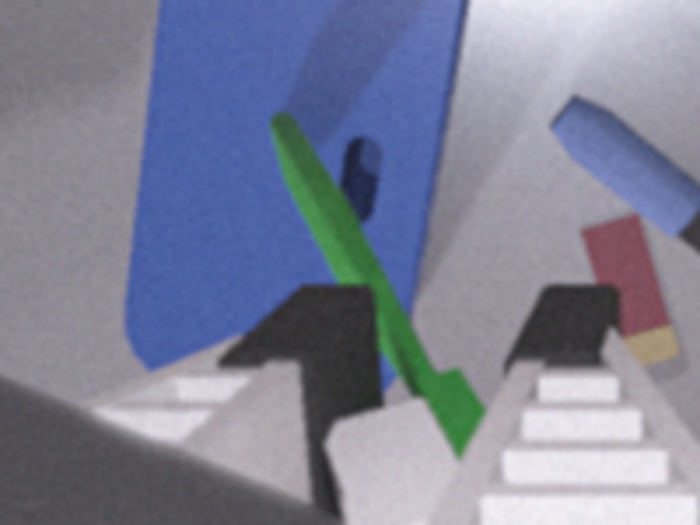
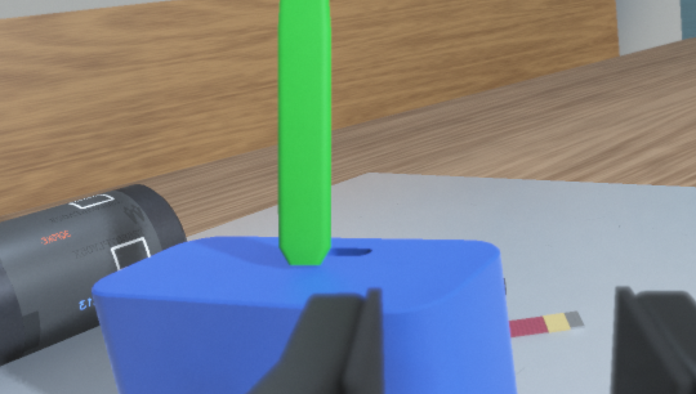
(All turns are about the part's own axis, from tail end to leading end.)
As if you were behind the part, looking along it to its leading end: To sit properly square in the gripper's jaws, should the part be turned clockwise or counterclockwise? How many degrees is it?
7° clockwise
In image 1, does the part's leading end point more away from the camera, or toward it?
Away
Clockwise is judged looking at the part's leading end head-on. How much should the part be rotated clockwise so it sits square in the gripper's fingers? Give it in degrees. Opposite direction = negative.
-7
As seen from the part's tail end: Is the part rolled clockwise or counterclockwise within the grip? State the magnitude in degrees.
7° counterclockwise
